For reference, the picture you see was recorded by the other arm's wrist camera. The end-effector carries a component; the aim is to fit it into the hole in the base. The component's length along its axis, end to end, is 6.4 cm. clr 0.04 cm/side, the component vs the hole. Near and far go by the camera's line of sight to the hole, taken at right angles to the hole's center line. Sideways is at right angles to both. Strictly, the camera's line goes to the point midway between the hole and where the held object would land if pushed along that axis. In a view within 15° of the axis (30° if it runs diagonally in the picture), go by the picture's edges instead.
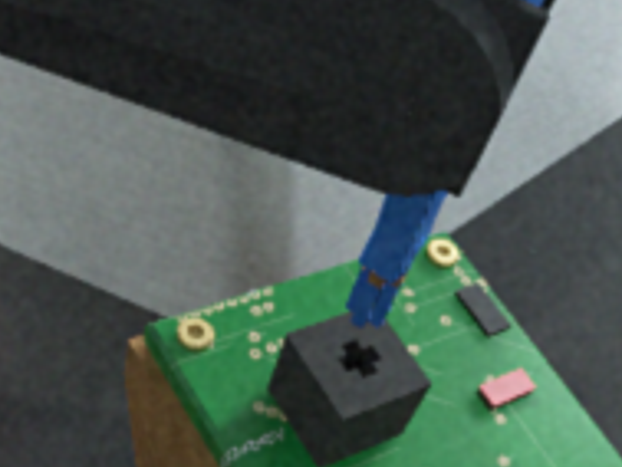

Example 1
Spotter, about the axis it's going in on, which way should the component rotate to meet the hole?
Clockwise
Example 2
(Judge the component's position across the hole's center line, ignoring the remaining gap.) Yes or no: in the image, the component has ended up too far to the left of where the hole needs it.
Yes
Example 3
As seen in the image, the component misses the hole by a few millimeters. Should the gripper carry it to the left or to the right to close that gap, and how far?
To the right, 1.9 mm
